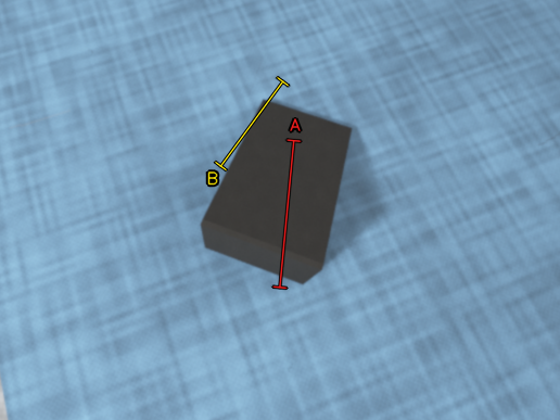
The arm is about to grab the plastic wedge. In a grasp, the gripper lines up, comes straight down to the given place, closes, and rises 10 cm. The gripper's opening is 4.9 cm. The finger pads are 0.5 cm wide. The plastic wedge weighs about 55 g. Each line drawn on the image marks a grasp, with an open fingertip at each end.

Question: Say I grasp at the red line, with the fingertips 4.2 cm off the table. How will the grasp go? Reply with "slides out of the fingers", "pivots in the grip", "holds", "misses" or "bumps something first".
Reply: misses
